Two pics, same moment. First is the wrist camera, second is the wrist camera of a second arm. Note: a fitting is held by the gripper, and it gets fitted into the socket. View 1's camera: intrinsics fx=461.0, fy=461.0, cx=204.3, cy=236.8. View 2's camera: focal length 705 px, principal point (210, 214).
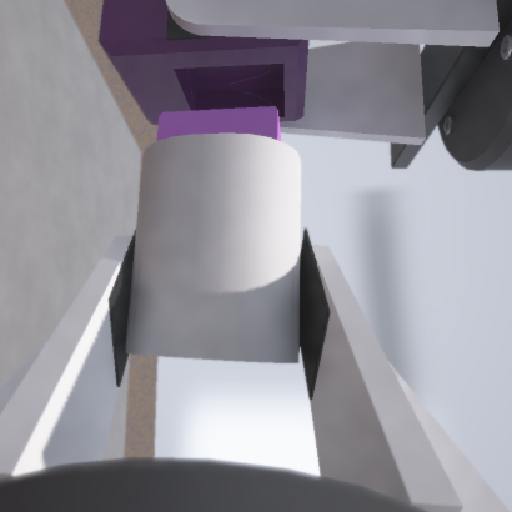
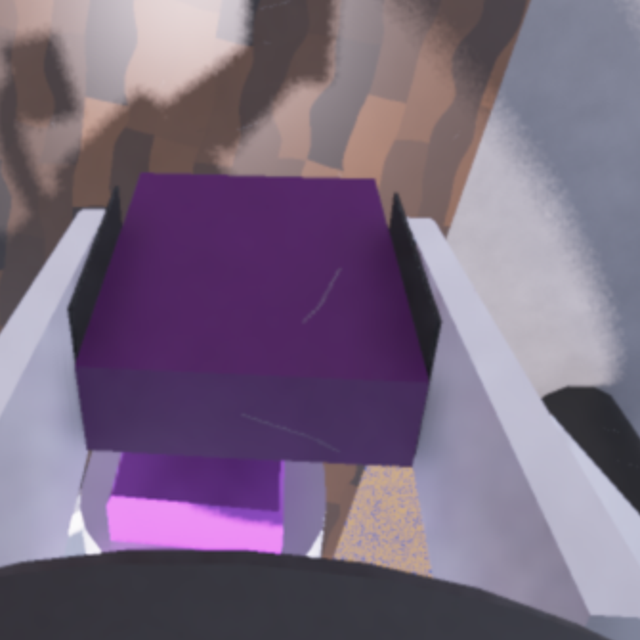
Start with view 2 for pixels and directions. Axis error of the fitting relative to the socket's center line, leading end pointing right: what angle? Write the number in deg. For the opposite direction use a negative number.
+1
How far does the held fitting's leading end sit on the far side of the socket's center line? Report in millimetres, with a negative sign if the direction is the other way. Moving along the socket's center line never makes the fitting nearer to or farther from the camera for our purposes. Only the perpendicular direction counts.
+0.4
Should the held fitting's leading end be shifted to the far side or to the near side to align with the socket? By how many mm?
Near side, 0.4 mm
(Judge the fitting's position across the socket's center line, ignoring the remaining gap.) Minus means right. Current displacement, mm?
8.7 mm
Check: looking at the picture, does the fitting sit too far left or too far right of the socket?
Too far left
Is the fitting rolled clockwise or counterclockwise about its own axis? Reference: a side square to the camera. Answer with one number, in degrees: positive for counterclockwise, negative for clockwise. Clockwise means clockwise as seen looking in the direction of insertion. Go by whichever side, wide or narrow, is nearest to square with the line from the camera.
+7
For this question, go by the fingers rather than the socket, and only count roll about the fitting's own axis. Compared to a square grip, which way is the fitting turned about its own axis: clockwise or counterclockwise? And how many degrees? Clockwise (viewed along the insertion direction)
Counterclockwise, 10°
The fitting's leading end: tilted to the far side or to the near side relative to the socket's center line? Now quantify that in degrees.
0°
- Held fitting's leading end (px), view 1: (226, 134)
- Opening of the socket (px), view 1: (233, 95)
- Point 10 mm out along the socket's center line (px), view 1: (232, 130)
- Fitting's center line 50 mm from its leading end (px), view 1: (216, 355)
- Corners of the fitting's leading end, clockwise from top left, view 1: (162, 112), (275, 106), (280, 153), (189, 156)
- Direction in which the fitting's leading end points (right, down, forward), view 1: [0.06, -0.97, 0.23]
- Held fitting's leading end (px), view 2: (204, 438)
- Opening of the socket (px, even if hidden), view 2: (263, 367)
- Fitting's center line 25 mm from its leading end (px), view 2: (205, 538)
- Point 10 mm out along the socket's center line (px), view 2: (261, 417)
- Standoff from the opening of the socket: 15.2 mm
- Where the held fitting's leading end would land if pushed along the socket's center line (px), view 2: (202, 365)
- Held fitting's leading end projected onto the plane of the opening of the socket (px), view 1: (229, 76)
